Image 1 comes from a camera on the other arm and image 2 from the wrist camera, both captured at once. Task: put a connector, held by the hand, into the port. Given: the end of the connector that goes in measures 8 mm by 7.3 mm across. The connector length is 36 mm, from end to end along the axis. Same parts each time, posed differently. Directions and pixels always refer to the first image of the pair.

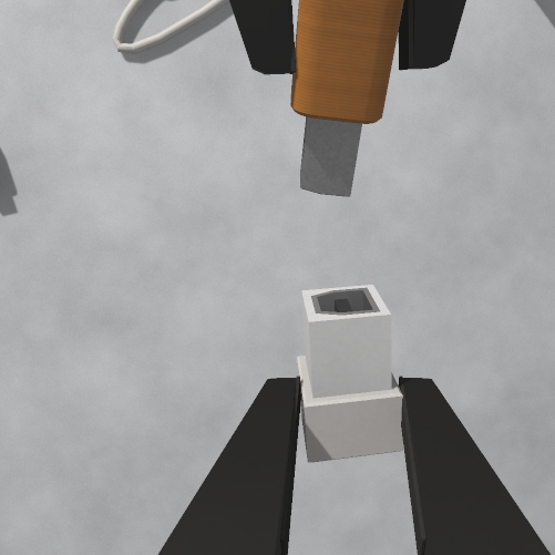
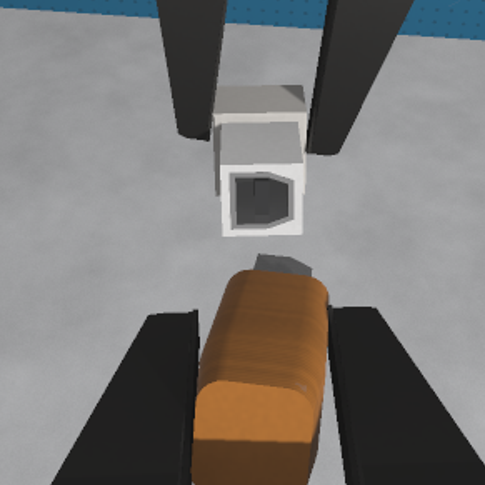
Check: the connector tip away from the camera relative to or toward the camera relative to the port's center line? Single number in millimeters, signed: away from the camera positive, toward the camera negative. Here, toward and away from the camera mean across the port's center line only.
0

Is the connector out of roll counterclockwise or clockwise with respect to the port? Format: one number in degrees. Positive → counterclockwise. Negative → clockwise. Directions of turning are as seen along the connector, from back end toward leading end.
-4

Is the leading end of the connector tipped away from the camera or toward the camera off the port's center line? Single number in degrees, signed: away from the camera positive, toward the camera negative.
16

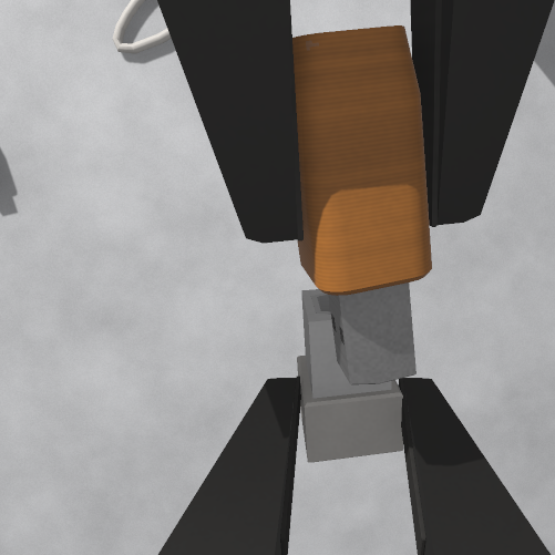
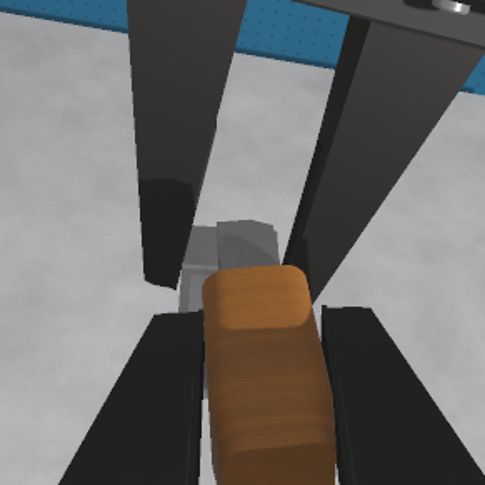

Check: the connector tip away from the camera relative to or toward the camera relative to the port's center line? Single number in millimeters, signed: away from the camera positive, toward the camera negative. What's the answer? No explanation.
-25

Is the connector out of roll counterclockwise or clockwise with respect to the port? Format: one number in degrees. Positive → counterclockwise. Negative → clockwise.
7

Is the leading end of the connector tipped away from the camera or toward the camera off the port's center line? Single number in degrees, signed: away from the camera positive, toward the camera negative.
0

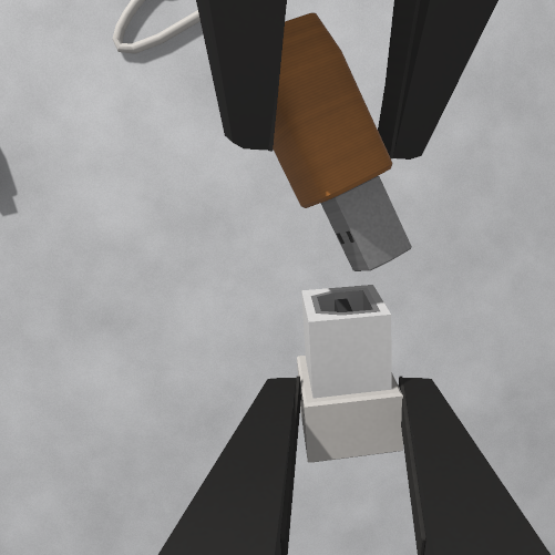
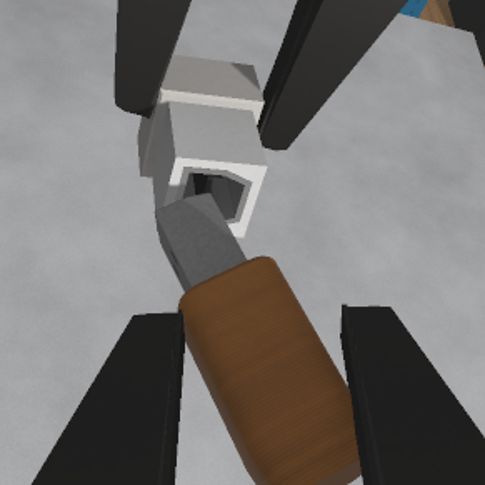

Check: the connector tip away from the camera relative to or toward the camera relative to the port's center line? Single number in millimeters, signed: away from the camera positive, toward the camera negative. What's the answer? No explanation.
-3

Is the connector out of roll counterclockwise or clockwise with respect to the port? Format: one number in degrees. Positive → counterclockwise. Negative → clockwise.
20

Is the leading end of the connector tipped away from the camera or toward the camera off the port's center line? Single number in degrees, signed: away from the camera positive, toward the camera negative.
-7
